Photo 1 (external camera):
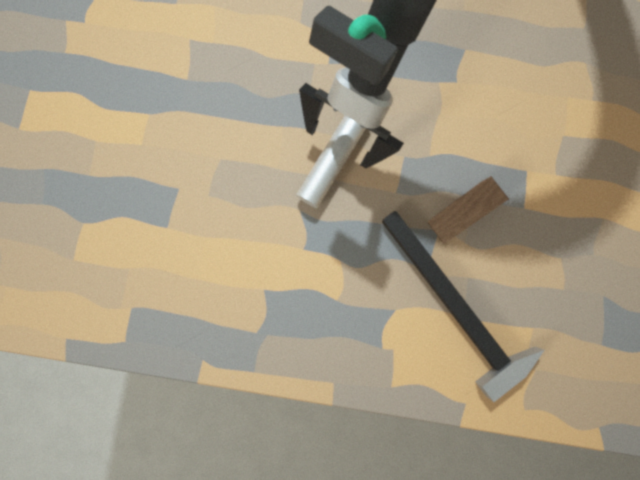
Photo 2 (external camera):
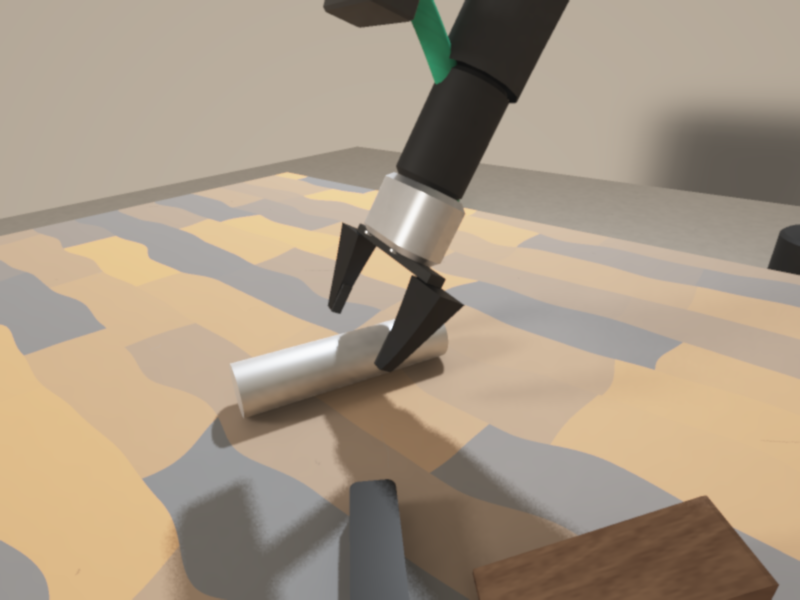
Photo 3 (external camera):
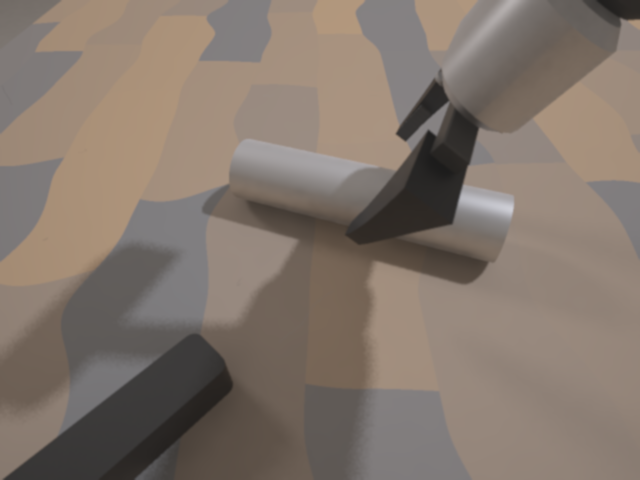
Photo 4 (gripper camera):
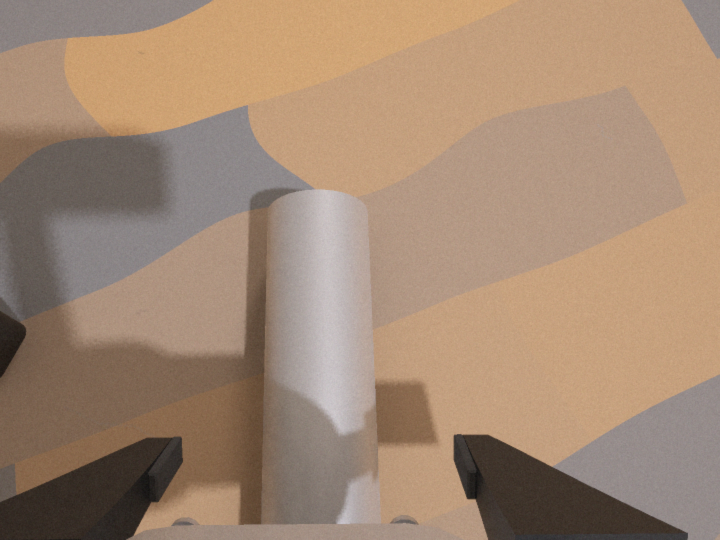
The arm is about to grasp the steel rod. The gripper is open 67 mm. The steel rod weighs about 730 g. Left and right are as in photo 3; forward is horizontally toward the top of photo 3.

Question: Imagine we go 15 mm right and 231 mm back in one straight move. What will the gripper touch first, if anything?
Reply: The steel rod
